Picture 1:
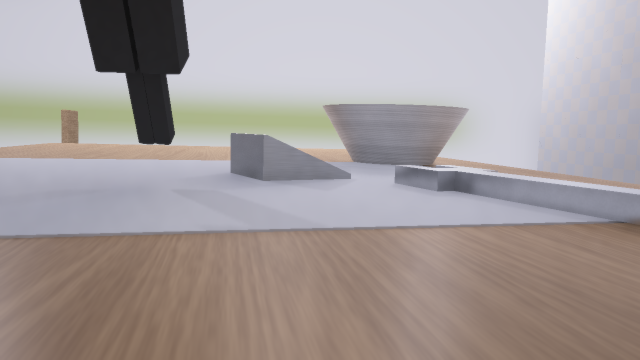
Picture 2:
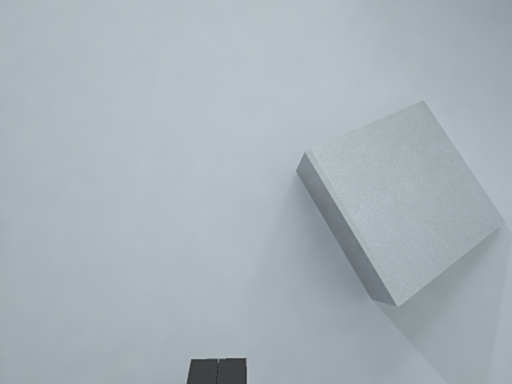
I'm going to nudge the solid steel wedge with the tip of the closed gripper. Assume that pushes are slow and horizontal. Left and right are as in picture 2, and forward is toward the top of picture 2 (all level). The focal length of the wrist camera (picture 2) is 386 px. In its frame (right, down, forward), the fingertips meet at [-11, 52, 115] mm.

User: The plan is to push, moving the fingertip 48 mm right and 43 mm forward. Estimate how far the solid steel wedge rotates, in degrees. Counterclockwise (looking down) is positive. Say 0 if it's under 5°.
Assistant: 0

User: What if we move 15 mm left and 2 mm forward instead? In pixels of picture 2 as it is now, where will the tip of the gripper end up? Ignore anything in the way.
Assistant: [170, 360]

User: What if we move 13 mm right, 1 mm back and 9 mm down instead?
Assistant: [262, 363]

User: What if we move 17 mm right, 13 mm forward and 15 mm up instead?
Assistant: [280, 329]
